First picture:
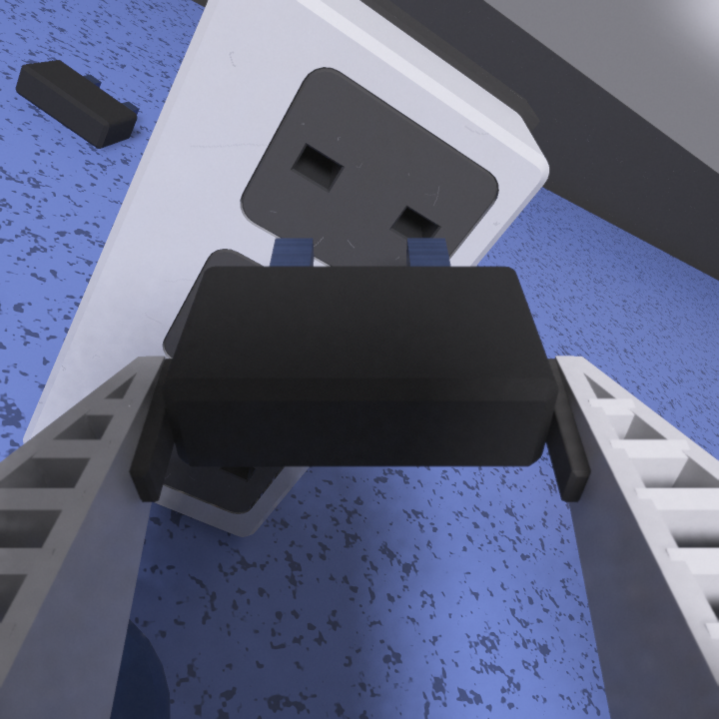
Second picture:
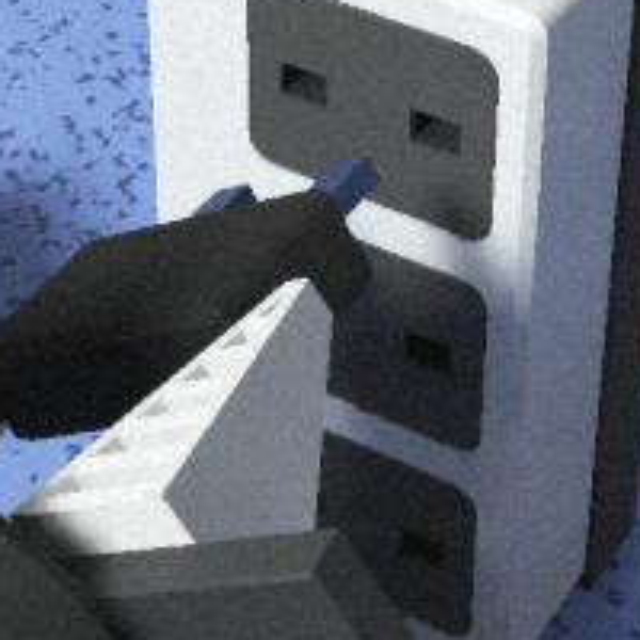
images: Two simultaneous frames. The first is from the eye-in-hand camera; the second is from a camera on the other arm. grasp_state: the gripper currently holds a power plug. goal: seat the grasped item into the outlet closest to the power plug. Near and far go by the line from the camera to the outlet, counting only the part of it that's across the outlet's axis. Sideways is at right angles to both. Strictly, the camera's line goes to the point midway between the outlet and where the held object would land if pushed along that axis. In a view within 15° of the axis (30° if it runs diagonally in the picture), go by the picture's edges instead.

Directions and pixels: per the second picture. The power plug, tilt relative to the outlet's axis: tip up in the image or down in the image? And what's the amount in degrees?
Up, 3 deg
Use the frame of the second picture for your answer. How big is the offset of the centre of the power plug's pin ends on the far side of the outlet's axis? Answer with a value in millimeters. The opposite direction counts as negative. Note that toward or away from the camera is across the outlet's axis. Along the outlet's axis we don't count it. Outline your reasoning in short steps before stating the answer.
The second picture: tip at (298, 183), outlet at (368, 110)
The first picture: tip at (360, 247), outlet at (367, 199)
Let g be the gap along the axis, d the offset away from the second picture's camera, and s the offset downward in the second picture
s ≈ 0.9 mm
In the second picture it looks 13.6 mm out along the axis: 0.72 g + 0.7 d = 13.6
In the first picture it looks -0.8 mm across the axis (right is positive): -0.91 d + 0.41 s = -0.8
Solving: g = 17.6 mm, d = 1.3 mm
Final answer: 1.3
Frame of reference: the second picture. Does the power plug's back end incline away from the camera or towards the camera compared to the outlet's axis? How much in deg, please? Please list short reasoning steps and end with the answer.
If it were straight, the power plug would be seen about 48° from end-on
It's seen about 48° from end-on
Its back end leans 48 - 48 = 0°
Final answer: 0 deg
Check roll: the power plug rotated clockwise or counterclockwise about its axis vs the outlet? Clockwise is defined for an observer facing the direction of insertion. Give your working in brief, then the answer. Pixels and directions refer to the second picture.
Across its tip, its midline runs from (291, 170) to (305, 195)
Matched to the outlet, that would run from (298, 171) to (298, 194)
So it's rolled about 32° counterclockwise
Final answer: Counterclockwise
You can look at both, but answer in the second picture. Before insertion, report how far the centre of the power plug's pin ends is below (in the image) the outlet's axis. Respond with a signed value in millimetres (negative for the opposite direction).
0.9
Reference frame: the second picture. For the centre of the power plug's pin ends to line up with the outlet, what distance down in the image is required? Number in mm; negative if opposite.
-0.9
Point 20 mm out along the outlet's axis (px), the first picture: (365, 246)
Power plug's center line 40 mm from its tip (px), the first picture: (360, 408)
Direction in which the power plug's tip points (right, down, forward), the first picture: [0.00, -0.62, 0.78]
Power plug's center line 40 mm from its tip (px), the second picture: (127, 362)
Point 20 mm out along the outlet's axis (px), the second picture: (289, 182)
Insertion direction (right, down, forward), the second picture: [0.47, -0.41, 0.78]
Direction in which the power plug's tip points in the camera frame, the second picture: [0.43, -0.44, 0.79]
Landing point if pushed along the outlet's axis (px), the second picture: (367, 119)
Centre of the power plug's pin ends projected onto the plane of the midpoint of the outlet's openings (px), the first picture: (363, 205)
